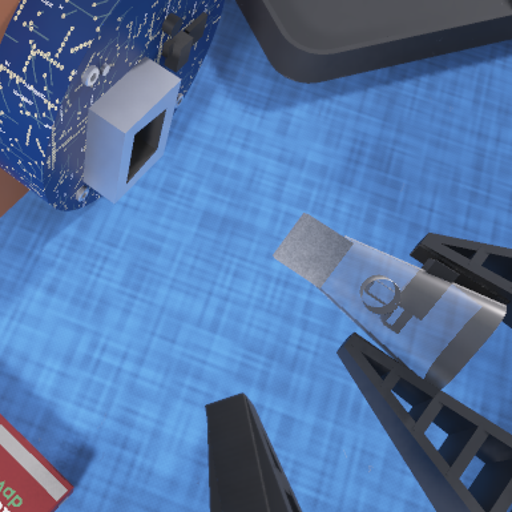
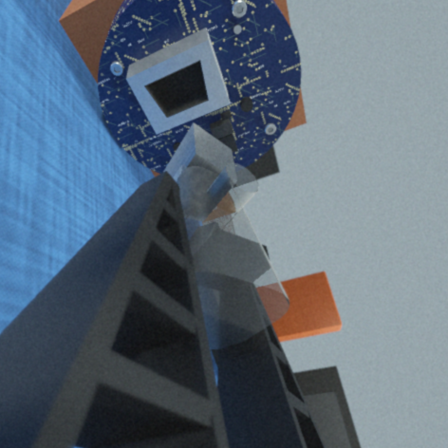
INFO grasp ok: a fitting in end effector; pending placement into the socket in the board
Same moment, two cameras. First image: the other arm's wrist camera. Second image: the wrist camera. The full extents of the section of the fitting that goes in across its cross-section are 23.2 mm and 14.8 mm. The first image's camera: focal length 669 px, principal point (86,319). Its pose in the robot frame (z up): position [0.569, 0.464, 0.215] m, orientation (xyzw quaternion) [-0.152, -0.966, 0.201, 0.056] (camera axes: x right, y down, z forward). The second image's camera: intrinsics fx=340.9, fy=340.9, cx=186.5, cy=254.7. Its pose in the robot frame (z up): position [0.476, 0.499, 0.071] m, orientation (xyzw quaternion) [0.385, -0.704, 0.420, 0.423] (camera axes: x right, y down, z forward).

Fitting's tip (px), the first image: (290,234)
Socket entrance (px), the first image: (146,145)
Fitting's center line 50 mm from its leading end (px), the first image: (443,334)
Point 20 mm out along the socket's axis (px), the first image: (196,179)
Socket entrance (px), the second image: (179,92)
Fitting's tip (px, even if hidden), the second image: (195,160)
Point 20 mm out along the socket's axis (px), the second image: (180,116)
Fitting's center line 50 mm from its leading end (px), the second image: (205,295)
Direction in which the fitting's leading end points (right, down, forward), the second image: [-0.03, -0.79, 0.62]
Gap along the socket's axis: 53 mm
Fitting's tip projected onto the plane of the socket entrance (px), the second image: (190,84)
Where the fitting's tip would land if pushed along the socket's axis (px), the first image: (146,136)

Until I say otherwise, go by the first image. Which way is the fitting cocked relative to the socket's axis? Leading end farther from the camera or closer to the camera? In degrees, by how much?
Closer, 0.9°

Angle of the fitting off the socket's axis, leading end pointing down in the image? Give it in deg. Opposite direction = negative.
1.1

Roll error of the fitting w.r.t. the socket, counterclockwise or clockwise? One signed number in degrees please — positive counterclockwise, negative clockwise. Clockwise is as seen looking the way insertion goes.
38.1

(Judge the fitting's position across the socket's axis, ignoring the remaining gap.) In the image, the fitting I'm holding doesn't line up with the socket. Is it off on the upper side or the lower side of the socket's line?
upper

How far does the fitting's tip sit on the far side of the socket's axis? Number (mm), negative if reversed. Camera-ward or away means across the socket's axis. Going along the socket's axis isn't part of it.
-5
